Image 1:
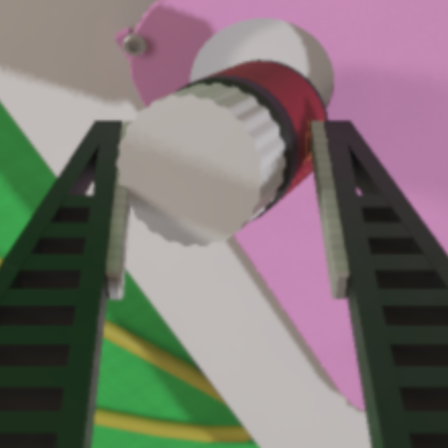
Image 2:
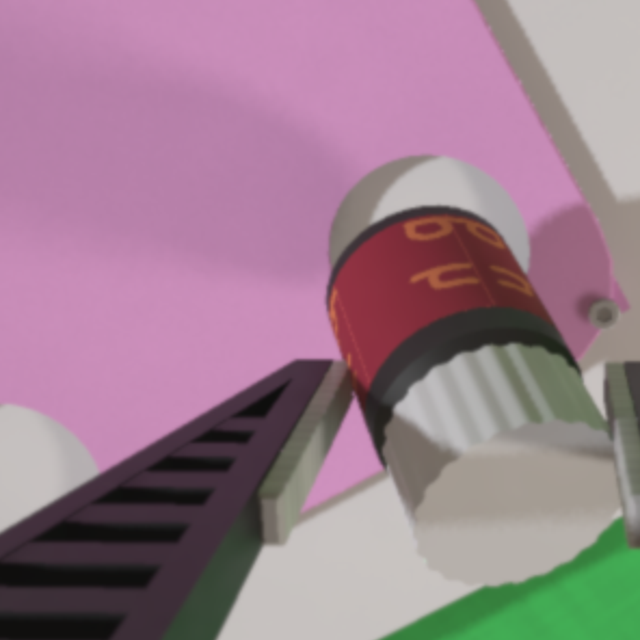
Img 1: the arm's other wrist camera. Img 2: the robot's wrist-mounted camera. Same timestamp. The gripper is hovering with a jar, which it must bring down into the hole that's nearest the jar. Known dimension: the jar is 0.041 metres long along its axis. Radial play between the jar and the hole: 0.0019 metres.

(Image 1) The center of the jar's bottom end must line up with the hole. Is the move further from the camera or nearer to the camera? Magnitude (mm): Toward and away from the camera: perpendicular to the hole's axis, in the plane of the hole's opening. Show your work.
Image 1: leading end at (267, 123), hole at (262, 83)
Image 2: leading end at (417, 279), hole at (429, 255)
Let g be the gap along the axis, d the offset away from image 1's camera, and s the offset to the right in image 1
s ≈ 0.6 mm
In image 1 it looks 7.3 mm out along the axis: 0.47 g + 0.88 d = 7.3
In image 2 it looks 3.3 mm out along the axis: 0.27 g - 0.92 d + 0.3 s = 3.3
Solving: g = 14.1 mm, d = 0.8 mm
Final answer: Nearer, 0.8 mm
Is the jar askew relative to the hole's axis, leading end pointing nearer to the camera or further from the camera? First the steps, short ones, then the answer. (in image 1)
Leading end at (267, 123)
30 mm back along its center line: (212, 156)
If it were straight, that would be at (271, 220)
The difference has a component of 54.3 px nearer to the camera
At about 5.33 px/mm, that's 54.3 / 5.33 = 10.2 mm
Its tail end leans asin(10.2 / 30) = 20° that way, so its leading end points further from the camera
Final answer: Further
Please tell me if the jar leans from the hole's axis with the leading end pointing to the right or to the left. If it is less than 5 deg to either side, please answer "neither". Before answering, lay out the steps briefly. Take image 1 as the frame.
Leading end at (267, 123)
30 mm back along its center line: (212, 156)
If it were straight, that would be at (271, 220)
The difference has a component of 56.1 px to the left
At about 6.39 px/mm, that's 56.1 / 6.39 = 8.8 mm
Its tail end leans asin(8.8 / 30) = 17° that way, so its leading end points to the right
Final answer: Right
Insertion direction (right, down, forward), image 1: [0.03, -0.49, 0.87]
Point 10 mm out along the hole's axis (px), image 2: (424, 275)
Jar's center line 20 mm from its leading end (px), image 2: (463, 378)
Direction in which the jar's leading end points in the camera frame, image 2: [-0.33, -0.59, 0.74]
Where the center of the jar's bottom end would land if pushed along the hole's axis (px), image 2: (424, 250)
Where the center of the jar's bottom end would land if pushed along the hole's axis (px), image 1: (265, 86)
